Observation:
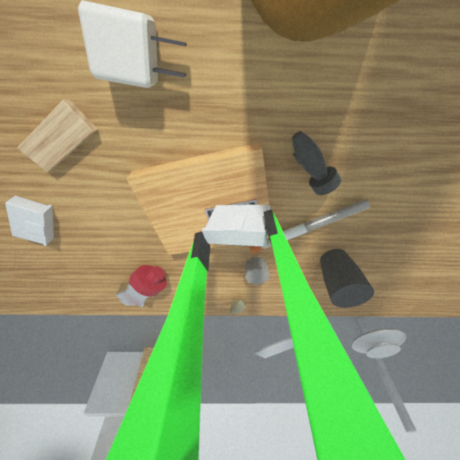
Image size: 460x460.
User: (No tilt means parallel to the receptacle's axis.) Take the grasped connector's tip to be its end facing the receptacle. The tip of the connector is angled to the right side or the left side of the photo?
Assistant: It is angled to the right side.
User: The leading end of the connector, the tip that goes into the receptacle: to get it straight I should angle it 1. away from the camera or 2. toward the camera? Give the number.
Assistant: 1
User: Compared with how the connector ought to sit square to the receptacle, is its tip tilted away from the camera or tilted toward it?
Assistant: Toward it
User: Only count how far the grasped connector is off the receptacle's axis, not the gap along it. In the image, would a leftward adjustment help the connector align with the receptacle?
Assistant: Yes
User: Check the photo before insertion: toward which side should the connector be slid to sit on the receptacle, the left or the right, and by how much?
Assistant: The left, 7.8 mm
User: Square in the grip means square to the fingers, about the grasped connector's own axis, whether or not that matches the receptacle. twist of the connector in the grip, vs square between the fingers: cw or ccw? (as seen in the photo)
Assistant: cw
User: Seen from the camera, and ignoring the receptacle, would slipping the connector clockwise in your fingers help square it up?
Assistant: No
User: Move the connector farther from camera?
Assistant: Yes
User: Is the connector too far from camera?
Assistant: No
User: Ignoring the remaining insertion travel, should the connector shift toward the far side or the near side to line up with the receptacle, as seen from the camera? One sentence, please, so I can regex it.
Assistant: It should shift toward the far side.
